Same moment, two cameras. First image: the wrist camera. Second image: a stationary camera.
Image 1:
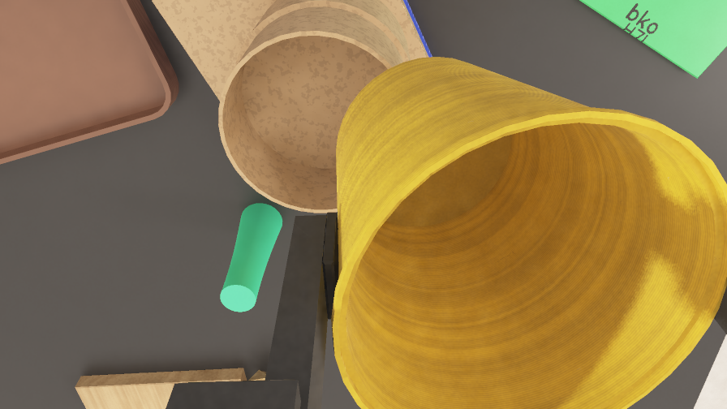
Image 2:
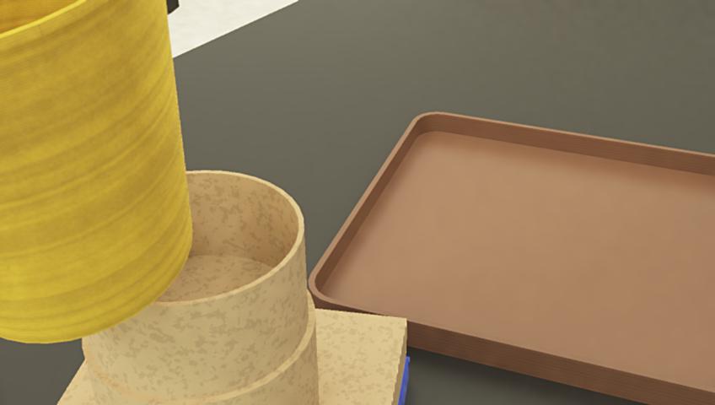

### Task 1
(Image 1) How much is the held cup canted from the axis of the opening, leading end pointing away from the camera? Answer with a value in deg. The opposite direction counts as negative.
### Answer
4
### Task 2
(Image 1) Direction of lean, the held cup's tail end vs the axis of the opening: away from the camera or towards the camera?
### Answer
Towards
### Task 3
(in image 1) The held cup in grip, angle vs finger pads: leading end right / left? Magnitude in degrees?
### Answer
9 degrees left
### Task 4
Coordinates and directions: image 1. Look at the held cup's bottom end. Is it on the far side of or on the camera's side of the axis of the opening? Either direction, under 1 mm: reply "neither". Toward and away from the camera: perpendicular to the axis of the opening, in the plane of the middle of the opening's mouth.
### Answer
neither
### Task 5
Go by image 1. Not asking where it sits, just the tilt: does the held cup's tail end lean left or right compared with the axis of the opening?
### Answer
Right
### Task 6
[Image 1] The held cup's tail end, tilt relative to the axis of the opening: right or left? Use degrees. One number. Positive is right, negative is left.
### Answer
10
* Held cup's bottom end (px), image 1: [426, 148]
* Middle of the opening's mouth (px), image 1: [317, 130]
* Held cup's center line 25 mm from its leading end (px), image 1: [452, 185]
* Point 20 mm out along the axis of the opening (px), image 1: [311, 158]
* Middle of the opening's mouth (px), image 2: [188, 230]
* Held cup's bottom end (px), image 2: [77, 249]
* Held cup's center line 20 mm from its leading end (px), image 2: [50, 186]
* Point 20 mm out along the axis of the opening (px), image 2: [178, 166]
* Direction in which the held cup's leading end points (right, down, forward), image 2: [0.06, 0.72, 0.69]
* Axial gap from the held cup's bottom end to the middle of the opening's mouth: 14 mm
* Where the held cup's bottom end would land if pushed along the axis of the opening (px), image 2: [87, 295]
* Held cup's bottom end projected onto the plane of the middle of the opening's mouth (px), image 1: [423, 129]
